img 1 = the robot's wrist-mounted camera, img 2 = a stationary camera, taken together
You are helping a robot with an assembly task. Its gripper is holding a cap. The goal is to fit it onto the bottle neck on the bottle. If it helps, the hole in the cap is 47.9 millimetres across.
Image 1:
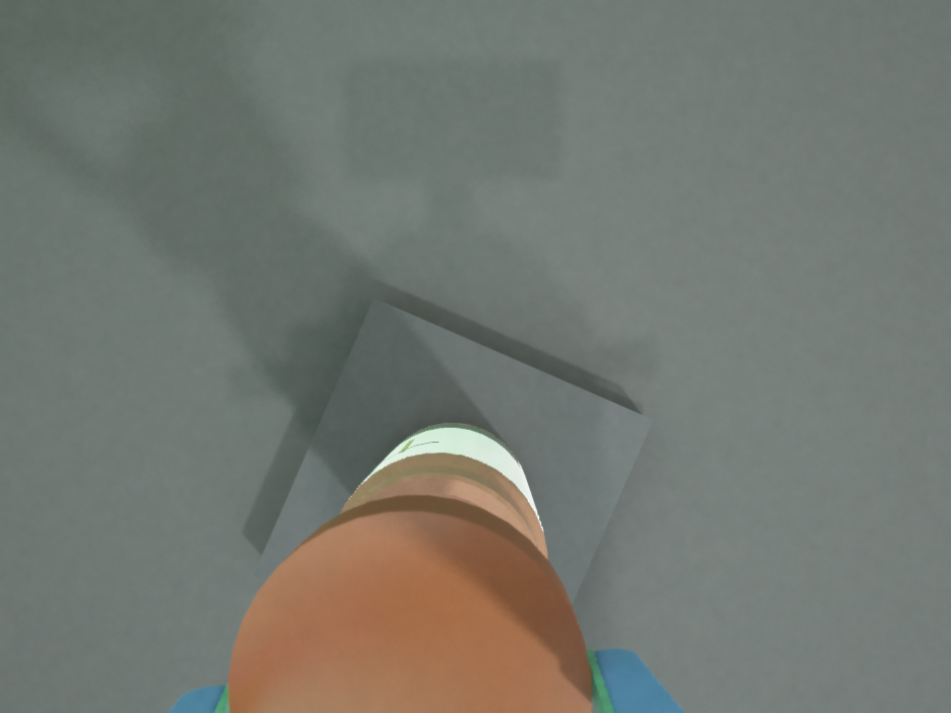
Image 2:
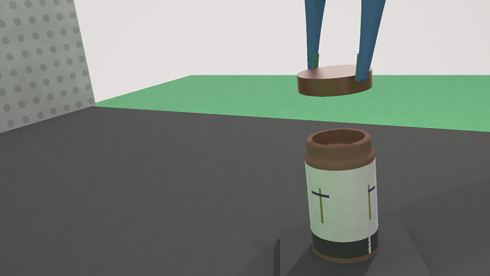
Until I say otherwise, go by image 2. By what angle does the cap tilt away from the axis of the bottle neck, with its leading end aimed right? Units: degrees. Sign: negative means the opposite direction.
0

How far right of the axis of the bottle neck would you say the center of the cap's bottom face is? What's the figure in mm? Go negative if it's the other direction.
-0.1

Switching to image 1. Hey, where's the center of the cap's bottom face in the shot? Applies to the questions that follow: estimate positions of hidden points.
(417, 657)

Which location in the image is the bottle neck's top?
(433, 583)

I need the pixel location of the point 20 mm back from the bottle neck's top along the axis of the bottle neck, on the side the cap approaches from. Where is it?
(425, 618)

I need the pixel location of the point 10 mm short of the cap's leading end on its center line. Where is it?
(411, 686)

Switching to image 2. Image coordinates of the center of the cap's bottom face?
(334, 88)

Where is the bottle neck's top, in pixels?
(338, 136)

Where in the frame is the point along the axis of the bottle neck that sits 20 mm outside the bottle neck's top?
(336, 110)

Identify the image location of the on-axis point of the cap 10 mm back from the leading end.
(333, 74)

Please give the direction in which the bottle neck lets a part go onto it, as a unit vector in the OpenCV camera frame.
[0.12, 0.95, 0.28]

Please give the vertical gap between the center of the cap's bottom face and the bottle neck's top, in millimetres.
36.6 mm

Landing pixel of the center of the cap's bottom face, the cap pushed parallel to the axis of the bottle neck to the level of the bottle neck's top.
(338, 136)

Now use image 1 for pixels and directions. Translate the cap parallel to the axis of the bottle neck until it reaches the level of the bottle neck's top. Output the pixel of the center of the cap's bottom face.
(433, 583)
